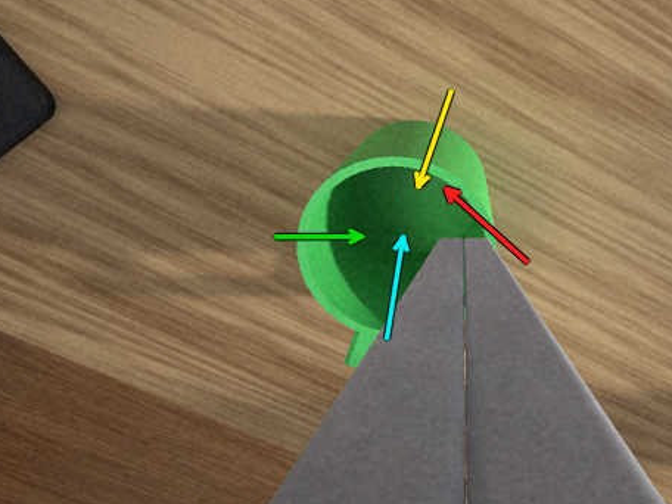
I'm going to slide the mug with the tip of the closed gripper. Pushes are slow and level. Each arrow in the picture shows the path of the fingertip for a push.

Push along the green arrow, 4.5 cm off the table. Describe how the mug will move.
It slides along with almost no turn.
